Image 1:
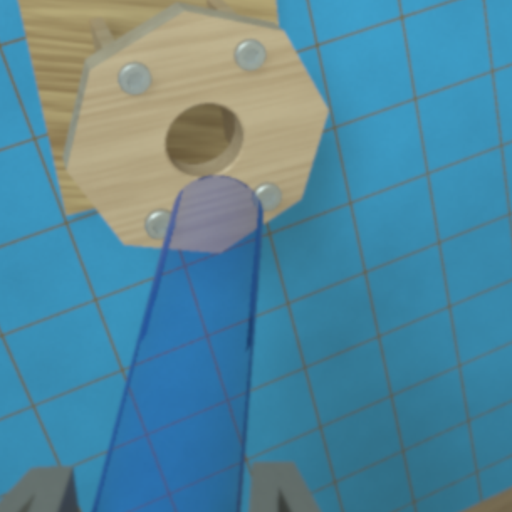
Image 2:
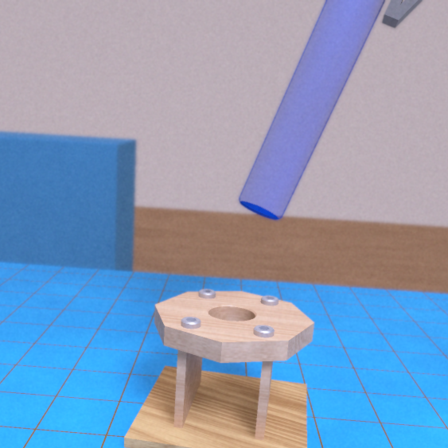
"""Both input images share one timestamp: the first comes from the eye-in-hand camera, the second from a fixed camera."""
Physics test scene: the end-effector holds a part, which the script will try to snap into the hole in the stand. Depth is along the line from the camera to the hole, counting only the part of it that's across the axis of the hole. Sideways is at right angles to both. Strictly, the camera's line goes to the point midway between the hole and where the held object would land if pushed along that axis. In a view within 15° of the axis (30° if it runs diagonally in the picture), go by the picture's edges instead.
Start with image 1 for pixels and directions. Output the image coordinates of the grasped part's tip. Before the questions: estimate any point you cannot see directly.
(218,213)

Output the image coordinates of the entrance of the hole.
(205,141)

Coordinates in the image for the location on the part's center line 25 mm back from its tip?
(204,296)

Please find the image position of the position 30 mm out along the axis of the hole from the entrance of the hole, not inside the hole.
(246,206)

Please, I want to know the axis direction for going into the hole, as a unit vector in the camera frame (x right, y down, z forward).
[-0.36, -0.36, 0.86]

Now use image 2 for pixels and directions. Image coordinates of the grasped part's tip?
(259,210)

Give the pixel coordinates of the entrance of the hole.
(231,312)

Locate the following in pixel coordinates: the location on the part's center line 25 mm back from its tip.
(292,137)

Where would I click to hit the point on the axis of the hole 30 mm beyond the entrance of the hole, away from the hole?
(238,228)

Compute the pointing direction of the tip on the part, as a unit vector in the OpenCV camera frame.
[-0.38, 0.86, 0.34]

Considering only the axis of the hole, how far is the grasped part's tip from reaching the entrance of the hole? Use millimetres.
37.5 mm

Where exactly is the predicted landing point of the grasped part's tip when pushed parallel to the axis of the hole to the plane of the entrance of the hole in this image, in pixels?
(249,318)

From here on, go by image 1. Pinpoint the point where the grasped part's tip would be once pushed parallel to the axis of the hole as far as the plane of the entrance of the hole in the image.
(171,129)

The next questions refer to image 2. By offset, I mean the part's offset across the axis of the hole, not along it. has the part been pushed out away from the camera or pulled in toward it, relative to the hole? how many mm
pulled in toward the camera, 4.9 mm

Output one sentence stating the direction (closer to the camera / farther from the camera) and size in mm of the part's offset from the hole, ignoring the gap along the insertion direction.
The part is 4.9 mm closer to the camera.

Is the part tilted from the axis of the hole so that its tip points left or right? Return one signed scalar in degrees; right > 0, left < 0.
-19

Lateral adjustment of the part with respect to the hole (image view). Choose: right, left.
Left

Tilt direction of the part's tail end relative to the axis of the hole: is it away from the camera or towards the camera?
towards

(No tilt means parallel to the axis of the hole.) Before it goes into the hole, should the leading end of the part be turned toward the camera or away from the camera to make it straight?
toward
